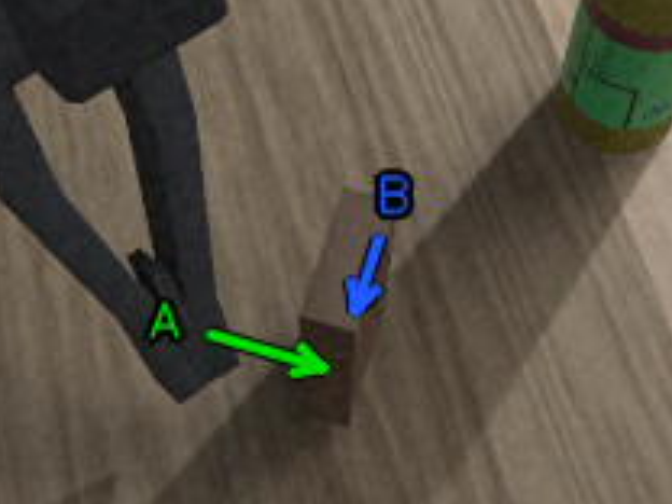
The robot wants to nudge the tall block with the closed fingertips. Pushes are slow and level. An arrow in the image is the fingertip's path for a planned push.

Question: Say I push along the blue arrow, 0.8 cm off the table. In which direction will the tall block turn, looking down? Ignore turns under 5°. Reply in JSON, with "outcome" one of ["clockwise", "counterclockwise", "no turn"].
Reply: {"outcome": "no turn"}
